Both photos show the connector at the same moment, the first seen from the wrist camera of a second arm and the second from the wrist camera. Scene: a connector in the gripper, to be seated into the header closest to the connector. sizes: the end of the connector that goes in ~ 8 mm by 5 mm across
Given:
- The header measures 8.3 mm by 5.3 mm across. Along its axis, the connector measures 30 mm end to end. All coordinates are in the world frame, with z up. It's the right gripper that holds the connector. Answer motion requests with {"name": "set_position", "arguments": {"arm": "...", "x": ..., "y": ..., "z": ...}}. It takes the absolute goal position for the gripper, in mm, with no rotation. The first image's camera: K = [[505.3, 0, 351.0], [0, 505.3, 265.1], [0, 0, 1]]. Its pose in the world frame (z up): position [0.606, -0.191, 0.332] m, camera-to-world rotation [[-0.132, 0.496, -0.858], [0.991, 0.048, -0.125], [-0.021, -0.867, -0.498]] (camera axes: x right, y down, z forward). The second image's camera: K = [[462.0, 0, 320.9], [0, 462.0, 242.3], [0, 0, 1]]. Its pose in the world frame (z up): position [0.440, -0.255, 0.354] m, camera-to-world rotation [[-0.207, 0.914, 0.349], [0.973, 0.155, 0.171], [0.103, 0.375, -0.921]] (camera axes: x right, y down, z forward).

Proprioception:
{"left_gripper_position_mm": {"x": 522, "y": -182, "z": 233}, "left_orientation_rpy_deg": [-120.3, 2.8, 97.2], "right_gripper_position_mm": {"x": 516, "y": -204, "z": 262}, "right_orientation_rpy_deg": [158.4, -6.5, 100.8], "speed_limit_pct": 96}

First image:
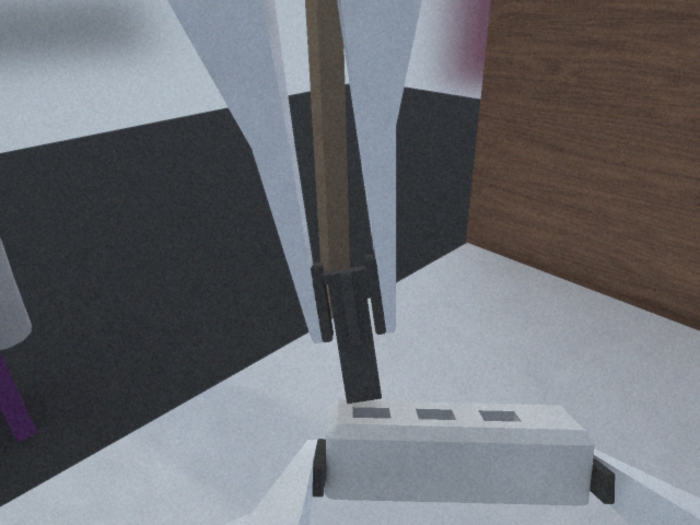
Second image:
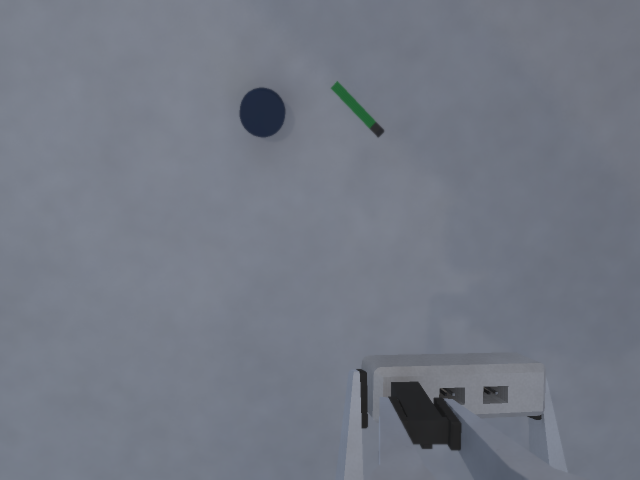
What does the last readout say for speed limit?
96%
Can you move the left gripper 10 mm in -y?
{"name": "set_position", "arguments": {"arm": "left", "x": 522, "y": -192, "z": 233}}
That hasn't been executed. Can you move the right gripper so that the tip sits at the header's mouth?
{"name": "set_position", "arguments": {"arm": "right", "x": 520, "y": -202, "z": 261}}
